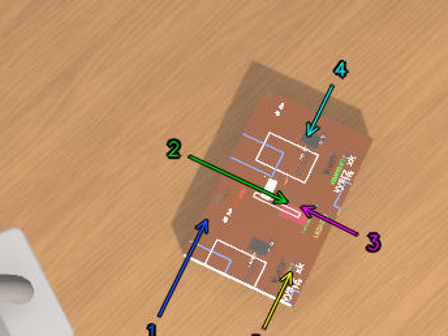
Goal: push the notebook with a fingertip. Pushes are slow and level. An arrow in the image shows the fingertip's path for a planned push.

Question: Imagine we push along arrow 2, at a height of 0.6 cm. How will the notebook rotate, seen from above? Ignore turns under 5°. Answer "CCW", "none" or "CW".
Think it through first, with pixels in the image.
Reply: The push goes from (189, 156) to (286, 201).
In the image, it goes mostly right.
The center of mass is at (278, 197).
The push's line passes through the center of mass.
Pushing right, through the center of mass, slides it with almost no turn.
Answer: none
